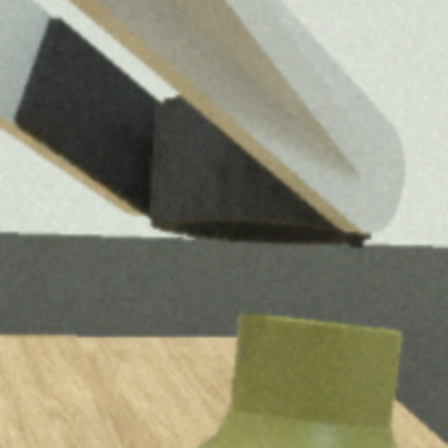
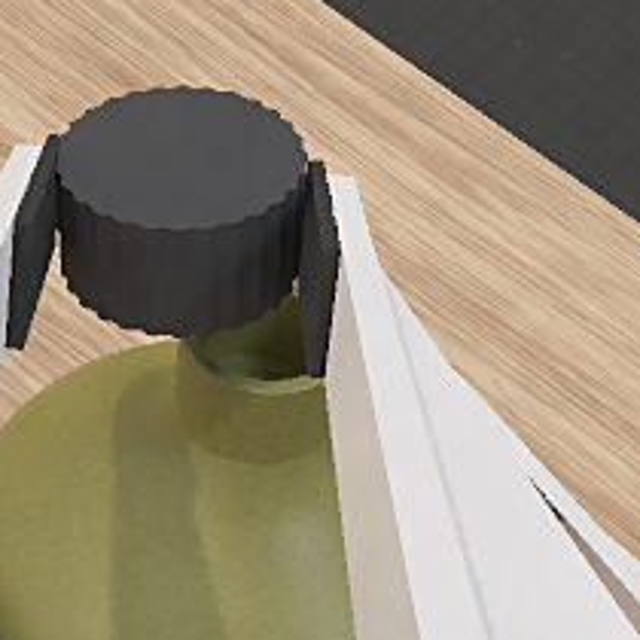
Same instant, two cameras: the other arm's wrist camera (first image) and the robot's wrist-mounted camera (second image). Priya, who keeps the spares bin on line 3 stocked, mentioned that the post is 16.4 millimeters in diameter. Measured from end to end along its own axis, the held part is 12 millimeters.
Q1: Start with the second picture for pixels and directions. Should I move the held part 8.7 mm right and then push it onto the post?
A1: Not yet. Tilt the held part's rear end 5 degrees right, pivoting on its leading end. Then make that move, and guide it straight on.
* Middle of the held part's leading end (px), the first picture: (261, 232)
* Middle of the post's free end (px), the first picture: (321, 321)
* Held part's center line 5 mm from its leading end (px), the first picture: (263, 183)
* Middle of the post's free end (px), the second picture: (264, 332)
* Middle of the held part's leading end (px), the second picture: (181, 257)
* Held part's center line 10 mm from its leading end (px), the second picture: (181, 170)
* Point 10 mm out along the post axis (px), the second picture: (275, 251)
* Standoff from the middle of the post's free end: 8.3 mm
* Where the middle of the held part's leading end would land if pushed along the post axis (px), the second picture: (174, 324)
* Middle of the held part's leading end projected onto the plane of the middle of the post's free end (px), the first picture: (252, 313)
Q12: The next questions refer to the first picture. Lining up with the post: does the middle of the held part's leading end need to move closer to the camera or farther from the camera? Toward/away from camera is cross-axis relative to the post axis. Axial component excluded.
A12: Closer
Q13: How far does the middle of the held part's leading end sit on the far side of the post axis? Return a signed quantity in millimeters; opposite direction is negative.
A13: 5.2
